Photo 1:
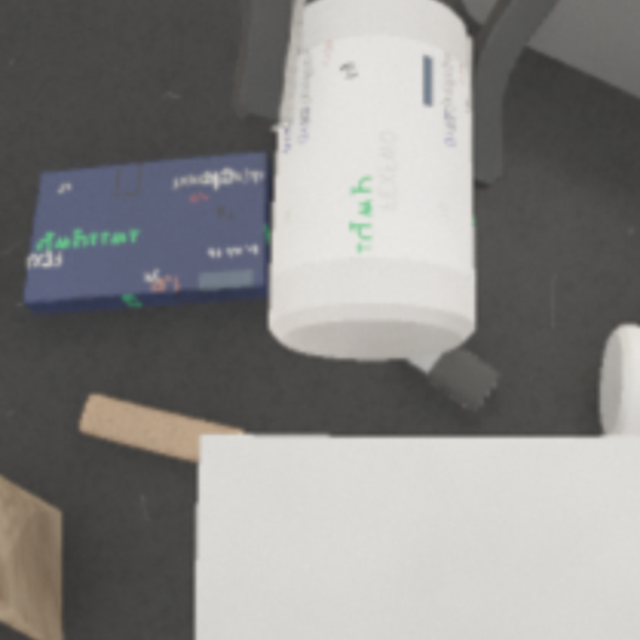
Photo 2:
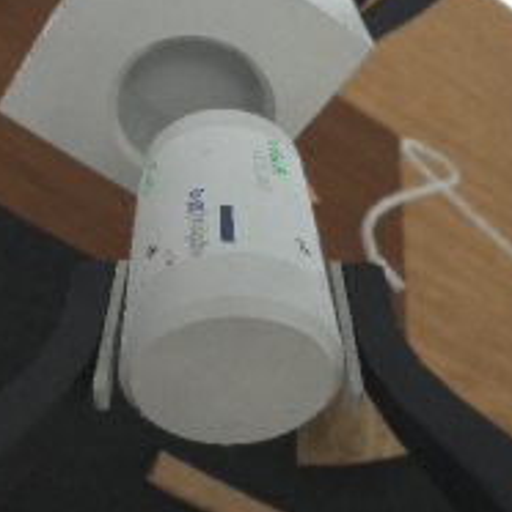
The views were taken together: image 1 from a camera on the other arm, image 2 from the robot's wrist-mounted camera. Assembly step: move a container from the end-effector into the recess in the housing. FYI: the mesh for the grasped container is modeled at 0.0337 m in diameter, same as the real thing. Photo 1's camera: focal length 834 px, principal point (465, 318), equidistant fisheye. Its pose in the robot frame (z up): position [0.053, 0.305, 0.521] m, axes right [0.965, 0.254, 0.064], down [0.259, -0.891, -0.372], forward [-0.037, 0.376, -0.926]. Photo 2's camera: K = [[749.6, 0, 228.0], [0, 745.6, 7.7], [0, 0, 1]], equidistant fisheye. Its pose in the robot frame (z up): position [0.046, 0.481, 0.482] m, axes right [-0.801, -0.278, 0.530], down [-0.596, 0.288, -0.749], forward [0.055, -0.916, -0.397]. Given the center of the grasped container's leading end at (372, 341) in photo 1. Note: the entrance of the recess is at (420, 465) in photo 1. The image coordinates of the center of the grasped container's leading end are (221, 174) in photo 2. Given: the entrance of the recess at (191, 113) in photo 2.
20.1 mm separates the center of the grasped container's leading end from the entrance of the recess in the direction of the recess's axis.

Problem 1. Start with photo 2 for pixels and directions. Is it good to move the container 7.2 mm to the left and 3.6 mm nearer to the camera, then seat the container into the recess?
Yes. It's already straight, so go ahead.
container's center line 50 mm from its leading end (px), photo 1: (375, 74)
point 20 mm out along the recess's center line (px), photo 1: (421, 343)
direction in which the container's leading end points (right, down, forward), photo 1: [0.02, 0.97, -0.24]
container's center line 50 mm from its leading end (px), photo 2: (230, 343)
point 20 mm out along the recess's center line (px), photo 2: (187, 158)
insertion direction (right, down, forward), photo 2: [-0.01, -0.34, 0.94]
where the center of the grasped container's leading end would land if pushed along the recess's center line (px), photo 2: (221, 128)
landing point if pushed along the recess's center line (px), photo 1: (369, 464)
